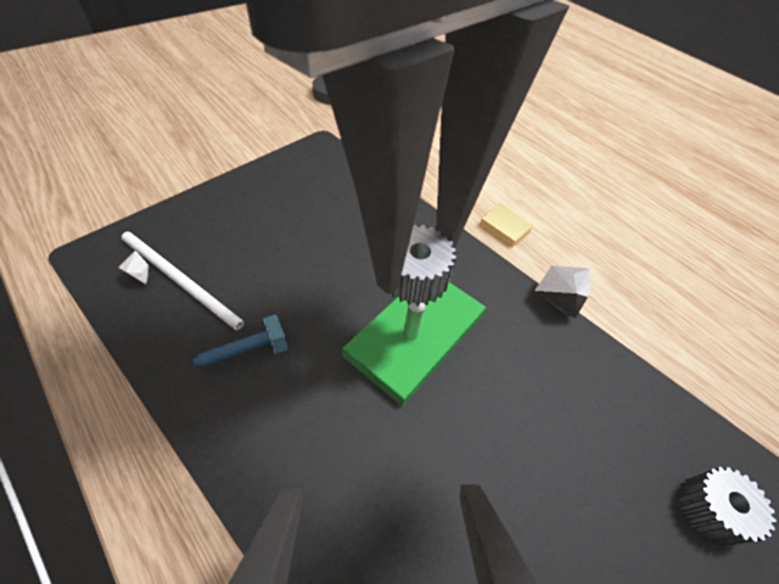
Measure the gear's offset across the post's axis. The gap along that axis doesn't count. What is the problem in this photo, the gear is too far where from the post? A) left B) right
A
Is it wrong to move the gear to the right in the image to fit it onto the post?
No
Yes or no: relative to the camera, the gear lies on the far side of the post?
No
